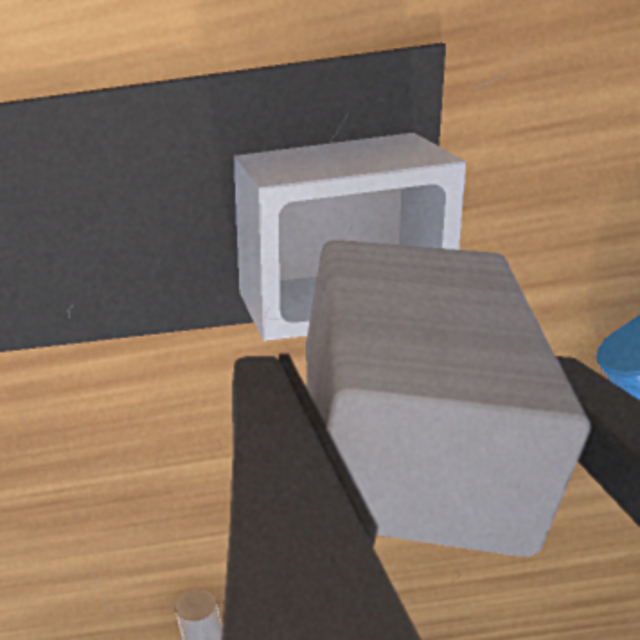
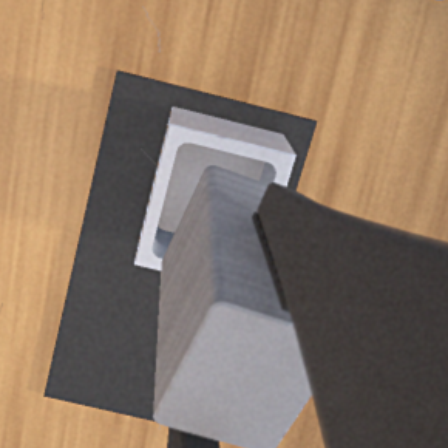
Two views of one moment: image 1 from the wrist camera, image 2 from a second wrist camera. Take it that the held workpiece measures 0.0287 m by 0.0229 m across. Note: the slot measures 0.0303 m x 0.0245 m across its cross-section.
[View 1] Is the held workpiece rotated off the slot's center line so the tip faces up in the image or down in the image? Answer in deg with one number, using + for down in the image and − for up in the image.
-6
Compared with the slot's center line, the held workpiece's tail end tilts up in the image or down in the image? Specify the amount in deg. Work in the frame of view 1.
6° down
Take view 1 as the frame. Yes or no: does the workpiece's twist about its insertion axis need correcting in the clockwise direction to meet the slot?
No
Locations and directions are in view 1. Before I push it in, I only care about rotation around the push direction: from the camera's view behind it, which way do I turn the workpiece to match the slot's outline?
Counterclockwise
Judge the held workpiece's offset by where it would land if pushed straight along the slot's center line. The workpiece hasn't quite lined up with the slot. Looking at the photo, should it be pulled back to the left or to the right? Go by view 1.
It should be pulled back to the left.
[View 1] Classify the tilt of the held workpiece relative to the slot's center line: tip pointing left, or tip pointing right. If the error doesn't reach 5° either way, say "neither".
right
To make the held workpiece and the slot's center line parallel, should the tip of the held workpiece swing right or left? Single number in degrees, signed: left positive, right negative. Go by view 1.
13
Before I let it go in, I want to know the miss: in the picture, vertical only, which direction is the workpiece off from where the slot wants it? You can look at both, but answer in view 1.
Down
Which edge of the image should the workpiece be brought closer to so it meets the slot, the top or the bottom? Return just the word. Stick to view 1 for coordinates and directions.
top
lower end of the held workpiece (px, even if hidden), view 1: x=399, y=306
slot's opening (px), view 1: x=360, y=256
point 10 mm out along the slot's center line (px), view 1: x=378, y=275
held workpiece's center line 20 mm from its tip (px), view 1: x=414, y=369
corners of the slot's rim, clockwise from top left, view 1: x=277, y=203, x=447, y=182, x=438, y=306, x=280, y=324
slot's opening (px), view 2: x=213, y=211
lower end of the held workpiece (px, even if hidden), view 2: x=230, y=232
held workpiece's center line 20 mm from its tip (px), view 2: x=236, y=288
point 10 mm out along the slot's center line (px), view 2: x=214, y=224
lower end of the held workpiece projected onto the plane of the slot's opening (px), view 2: x=227, y=209
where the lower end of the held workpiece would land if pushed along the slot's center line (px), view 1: x=367, y=270
